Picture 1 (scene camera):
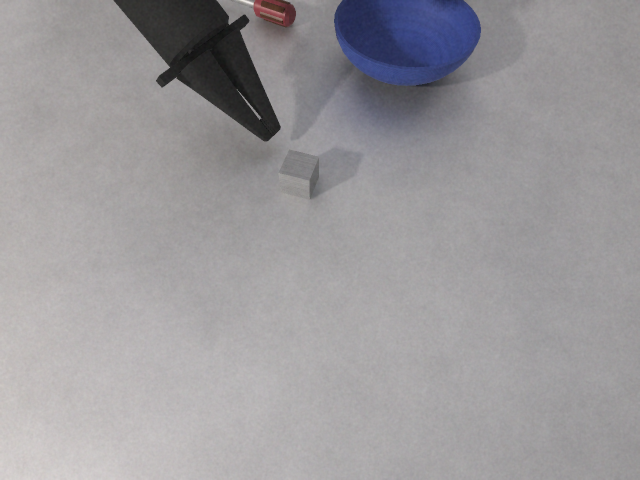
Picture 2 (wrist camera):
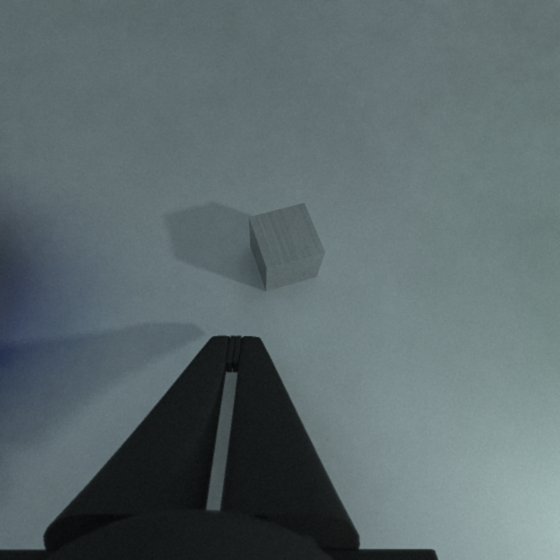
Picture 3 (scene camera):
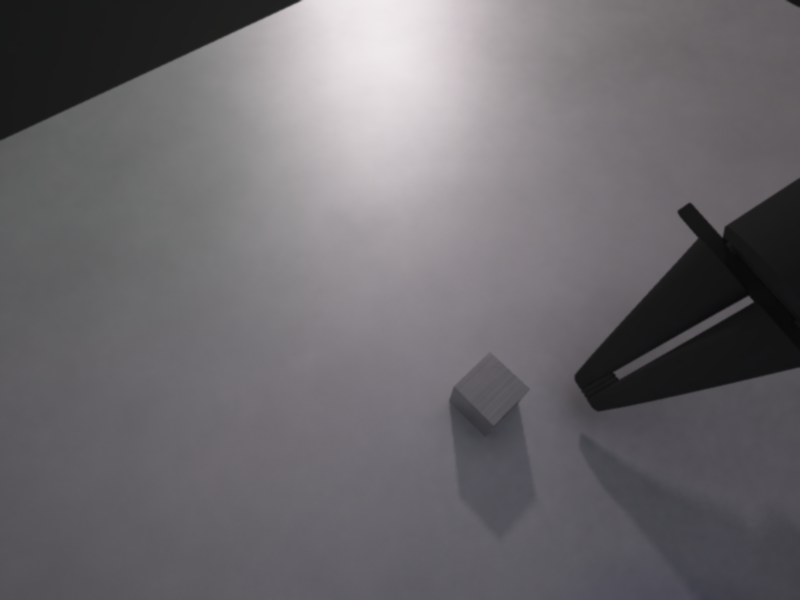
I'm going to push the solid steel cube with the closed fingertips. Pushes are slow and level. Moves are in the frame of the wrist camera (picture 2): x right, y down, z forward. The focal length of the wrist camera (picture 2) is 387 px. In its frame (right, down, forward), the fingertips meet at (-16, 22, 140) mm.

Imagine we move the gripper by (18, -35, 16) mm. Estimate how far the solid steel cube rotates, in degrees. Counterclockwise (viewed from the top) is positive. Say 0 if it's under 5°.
0

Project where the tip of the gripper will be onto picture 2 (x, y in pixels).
(286, 246)

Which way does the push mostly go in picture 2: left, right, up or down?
up

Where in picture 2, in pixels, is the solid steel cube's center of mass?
(284, 248)

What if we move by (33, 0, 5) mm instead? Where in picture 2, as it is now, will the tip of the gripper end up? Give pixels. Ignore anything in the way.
(325, 338)
